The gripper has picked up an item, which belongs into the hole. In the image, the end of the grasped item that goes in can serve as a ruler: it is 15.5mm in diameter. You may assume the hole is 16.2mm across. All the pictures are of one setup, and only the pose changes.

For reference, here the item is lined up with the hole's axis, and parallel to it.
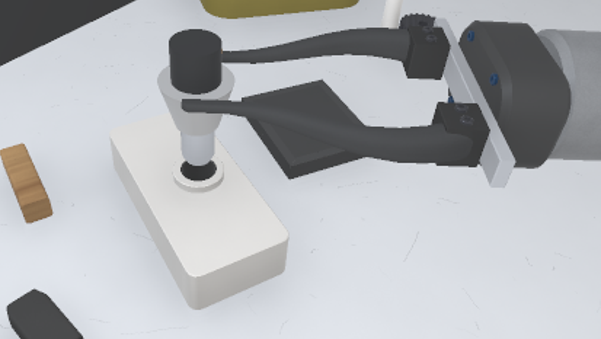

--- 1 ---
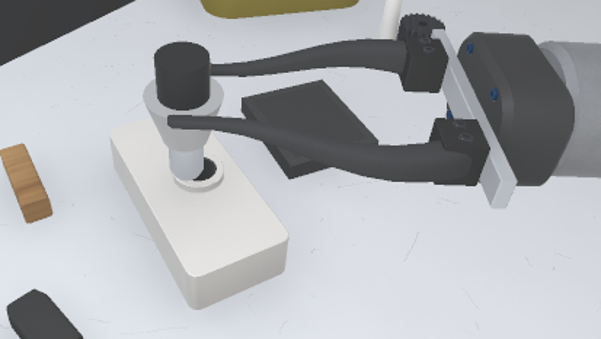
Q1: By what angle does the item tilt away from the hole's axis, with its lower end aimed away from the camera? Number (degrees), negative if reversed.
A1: 2
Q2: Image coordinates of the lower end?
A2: [187, 171]
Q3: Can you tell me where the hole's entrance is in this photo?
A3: [198, 168]
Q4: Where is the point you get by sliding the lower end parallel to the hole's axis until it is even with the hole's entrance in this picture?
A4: [187, 184]

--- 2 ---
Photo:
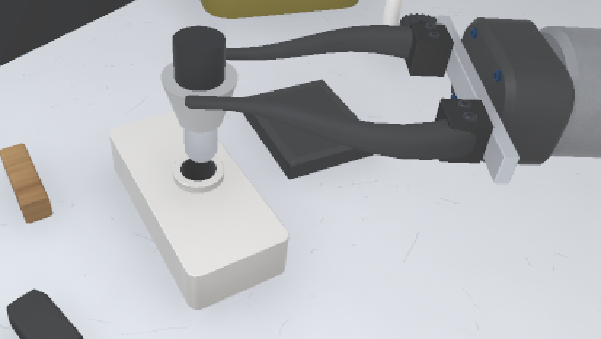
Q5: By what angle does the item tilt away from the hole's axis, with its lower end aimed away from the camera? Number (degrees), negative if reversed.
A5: 0
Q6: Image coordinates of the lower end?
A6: [201, 154]
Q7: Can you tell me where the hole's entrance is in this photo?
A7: [198, 168]
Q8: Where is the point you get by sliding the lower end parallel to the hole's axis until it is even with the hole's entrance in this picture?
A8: [201, 167]

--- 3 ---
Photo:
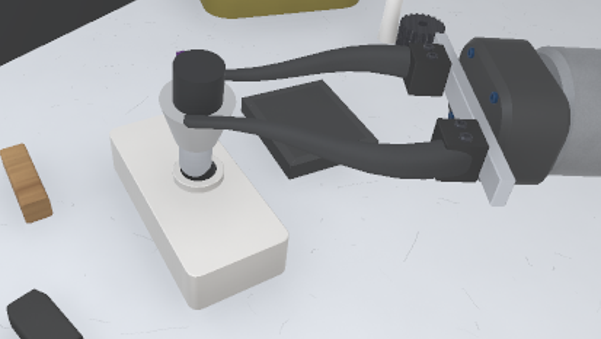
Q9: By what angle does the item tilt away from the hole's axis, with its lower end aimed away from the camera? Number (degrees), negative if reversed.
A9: 6
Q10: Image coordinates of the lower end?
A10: [195, 167]
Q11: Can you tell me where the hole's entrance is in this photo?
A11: [198, 168]
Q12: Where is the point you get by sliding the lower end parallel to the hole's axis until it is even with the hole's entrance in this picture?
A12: [195, 168]

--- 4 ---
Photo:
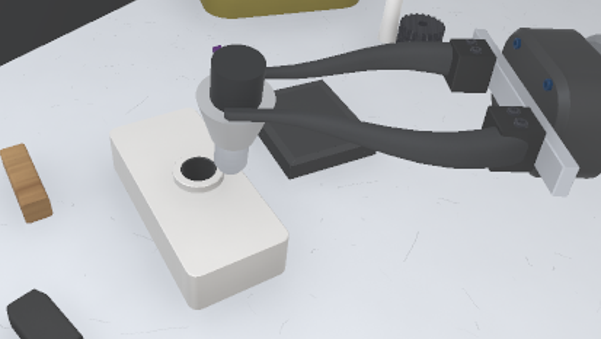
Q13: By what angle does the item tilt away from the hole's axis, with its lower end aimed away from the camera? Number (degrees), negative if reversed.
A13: 8
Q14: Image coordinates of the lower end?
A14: [230, 164]
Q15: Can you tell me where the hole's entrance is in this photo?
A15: [198, 168]
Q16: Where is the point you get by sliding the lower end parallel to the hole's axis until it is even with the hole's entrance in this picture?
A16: [230, 178]

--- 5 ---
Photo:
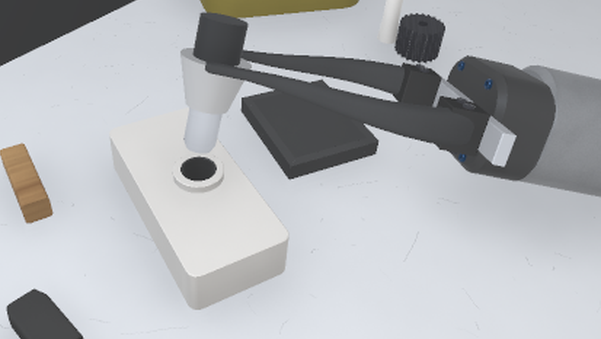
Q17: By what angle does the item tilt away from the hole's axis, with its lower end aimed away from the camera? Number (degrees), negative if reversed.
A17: -19
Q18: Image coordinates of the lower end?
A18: [198, 148]
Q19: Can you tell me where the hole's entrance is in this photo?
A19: [198, 168]
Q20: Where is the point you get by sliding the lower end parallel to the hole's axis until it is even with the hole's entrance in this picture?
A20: [198, 163]
